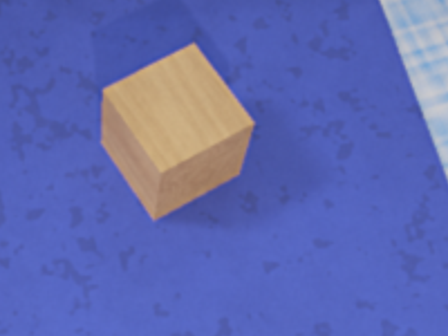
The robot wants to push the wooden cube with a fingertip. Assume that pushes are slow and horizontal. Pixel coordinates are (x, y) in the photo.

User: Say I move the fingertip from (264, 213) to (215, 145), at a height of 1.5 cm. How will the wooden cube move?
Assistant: It slides, and turns counterclockwise by about 15° (seen from above).
